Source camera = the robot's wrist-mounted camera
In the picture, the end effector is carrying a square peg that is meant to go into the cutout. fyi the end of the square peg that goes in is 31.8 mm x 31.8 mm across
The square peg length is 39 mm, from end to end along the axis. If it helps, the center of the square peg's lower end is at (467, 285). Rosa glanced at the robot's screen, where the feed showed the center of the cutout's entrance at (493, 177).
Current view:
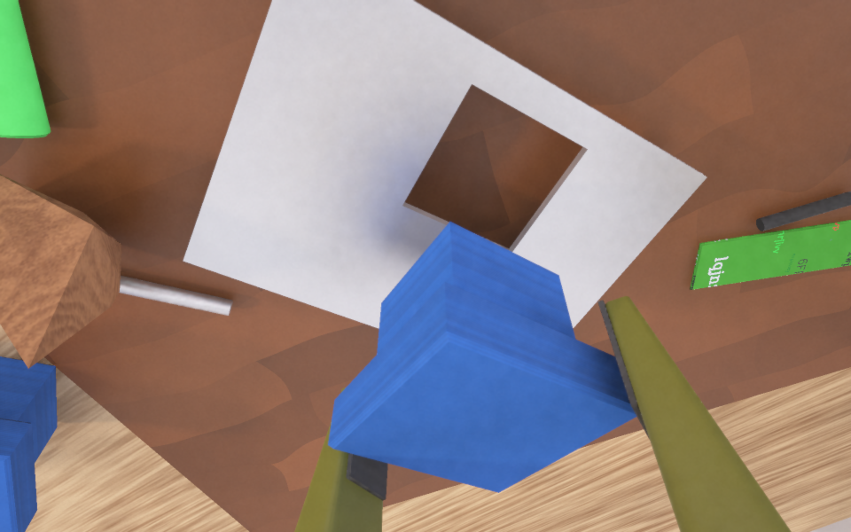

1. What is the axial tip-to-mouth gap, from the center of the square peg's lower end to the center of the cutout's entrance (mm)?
14.3
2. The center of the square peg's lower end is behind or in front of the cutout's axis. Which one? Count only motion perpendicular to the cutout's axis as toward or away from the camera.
Behind
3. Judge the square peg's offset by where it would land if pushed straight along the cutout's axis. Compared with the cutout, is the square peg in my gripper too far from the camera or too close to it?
It's too far from the camera.
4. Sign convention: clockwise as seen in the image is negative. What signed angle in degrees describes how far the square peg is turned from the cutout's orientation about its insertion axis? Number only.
-3
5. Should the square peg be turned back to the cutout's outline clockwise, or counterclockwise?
counterclockwise
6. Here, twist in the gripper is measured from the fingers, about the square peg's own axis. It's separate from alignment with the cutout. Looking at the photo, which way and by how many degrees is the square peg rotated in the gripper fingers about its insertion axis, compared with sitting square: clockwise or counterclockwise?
counterclockwise, 29°
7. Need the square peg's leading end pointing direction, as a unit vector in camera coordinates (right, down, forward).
[0.00, -0.70, 0.71]
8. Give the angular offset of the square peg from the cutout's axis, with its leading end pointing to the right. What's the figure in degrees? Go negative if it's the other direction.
8
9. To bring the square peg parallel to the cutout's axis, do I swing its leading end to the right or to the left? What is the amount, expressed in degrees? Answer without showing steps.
8 deg left
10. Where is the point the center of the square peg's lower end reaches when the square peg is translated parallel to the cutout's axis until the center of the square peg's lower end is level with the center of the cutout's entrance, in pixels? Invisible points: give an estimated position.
(459, 254)
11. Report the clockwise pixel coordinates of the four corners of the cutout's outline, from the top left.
(471, 83), (587, 149), (511, 253), (402, 205)
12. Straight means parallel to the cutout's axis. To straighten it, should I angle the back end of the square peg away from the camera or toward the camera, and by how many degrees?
Toward the camera, 8 degrees
